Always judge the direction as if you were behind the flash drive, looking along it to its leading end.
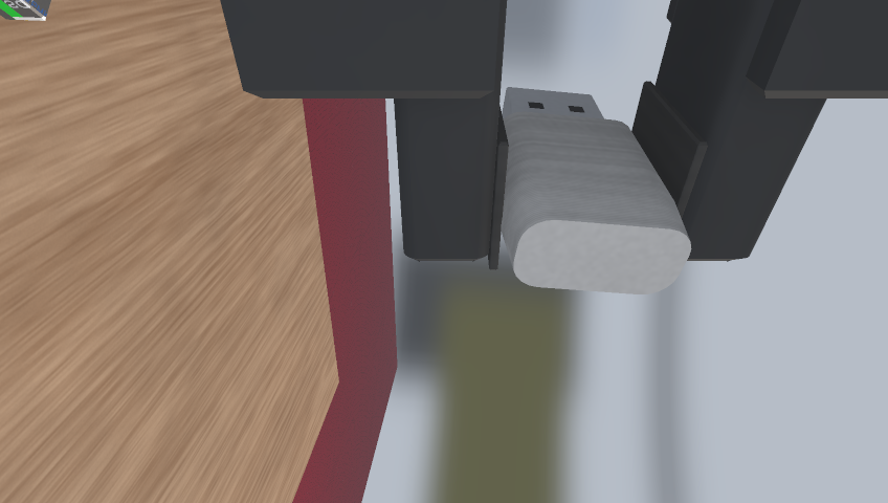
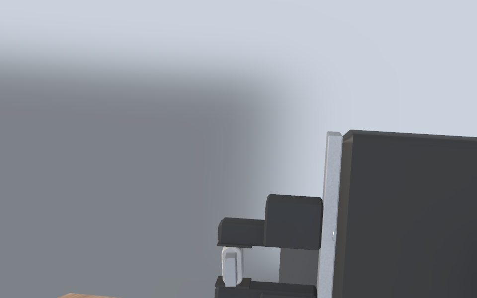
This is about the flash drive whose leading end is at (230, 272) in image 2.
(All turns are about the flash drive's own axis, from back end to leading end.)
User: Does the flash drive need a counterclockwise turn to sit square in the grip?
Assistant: Yes
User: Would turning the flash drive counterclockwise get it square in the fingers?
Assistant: Yes
